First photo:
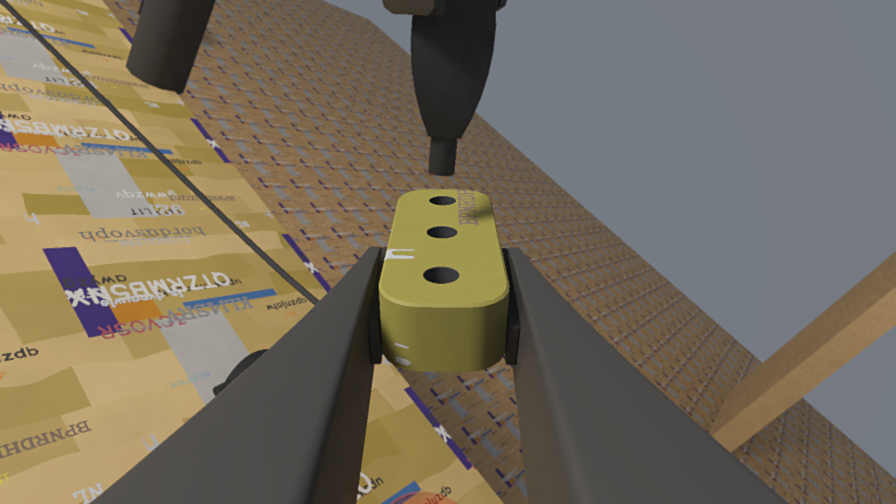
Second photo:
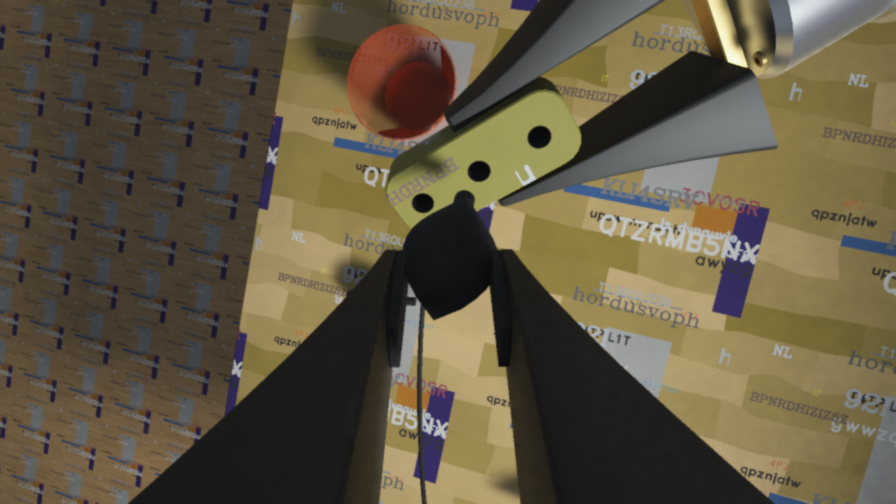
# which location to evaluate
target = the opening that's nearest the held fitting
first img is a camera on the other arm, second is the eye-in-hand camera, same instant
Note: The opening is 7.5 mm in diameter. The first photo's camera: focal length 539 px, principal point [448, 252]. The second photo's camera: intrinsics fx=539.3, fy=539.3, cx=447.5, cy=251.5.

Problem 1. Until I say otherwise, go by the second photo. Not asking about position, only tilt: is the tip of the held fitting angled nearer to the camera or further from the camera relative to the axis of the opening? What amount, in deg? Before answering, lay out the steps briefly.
Tip at [464, 199]
50 mm back along its center line: [441, 293]
If it were straight, that would be at [470, 294]
The difference has a component of 2.9 px nearer to the camera
At about 3.38 px/mm, that's 2.9 / 3.38 = 0.9 mm
Its back end leans asin(0.9 / 50) = 1° that way, so its tip points further from the camera
Answer: 1° further
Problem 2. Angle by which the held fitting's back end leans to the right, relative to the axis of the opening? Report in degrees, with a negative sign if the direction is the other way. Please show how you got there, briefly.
Tip at [464, 199]
50 mm back along its center line: [441, 293]
If it were straight, that would be at [470, 294]
The difference has a component of 28.8 px to the left
At about 4.2 px/mm, that's 28.8 / 4.2 = 6.9 mm
Its back end leans asin(6.9 / 50) = 8° that way, so its tip points to the right
Answer: -8
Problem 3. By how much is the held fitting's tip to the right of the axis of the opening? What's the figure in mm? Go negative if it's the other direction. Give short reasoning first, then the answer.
Tip at [464, 199], opening at [479, 171]
Gap along the axis ≈ 13.2 mm
Pushed straight in, it lands at [463, 181]
Its miss has a component of 16.2 px to the left
Scale that way ≈ 3.0 px/mm
Offset = 16.2 / 3.0 = 5.4 mm
Answer: -5.4
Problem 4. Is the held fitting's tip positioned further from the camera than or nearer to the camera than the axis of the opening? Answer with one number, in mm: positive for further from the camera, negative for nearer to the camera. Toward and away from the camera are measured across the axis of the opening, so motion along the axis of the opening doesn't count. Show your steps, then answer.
The second photo: tip at [464, 199], opening at [479, 171]
The first photo: tip at [441, 173], opening at [441, 232]
Let g be the gap along the axis, d the offset away from the second photo's camera, and s the offset to the right in the second photo
s ≈ -5.4 mm
In the second photo it looks 7.9 mm out along the axis: 0.41 g + 0.91 d + 0.03 s = 7.9
In the first photo it looks 14.6 mm out along the axis: 0.91 g + 0.18 d - 0.36 s = 14.6
Solving: g = 13.3 mm, d = 2.8 mm
Answer: +2.8
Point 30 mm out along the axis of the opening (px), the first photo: [442, 109]
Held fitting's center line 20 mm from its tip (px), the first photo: [448, 89]
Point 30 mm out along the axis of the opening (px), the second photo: [484, 214]
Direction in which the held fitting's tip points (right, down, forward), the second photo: [0.14, -0.53, 0.84]
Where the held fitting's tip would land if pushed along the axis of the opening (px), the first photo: [441, 222]
